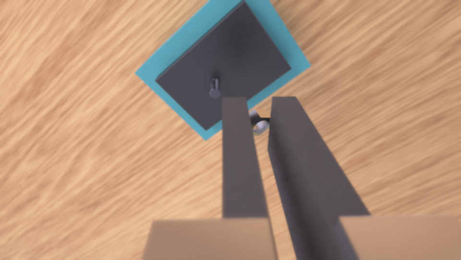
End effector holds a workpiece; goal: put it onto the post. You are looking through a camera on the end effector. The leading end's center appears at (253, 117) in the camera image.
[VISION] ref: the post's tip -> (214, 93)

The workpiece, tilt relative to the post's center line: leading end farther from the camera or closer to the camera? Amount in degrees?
Can't tell exactly from this view: probably between 43 deg closer and 15 deg closer. A closer look or another angle would help.
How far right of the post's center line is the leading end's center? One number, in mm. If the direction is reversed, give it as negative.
17
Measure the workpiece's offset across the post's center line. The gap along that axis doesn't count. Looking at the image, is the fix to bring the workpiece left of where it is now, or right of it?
The fix is to bring it left.
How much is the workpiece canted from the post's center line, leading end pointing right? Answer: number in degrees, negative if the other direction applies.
-23
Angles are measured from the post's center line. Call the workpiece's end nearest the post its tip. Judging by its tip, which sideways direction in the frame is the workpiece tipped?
Left
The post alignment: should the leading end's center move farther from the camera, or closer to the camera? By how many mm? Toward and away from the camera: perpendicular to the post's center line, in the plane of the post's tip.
Farther, 6 mm
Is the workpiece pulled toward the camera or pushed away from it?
pulled
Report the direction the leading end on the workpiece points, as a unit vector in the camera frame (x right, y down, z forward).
[-0.42, -0.68, 0.60]
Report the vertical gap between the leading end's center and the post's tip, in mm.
41 mm
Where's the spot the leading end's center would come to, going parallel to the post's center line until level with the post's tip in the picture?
(245, 81)
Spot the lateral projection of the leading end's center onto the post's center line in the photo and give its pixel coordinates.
(212, 133)
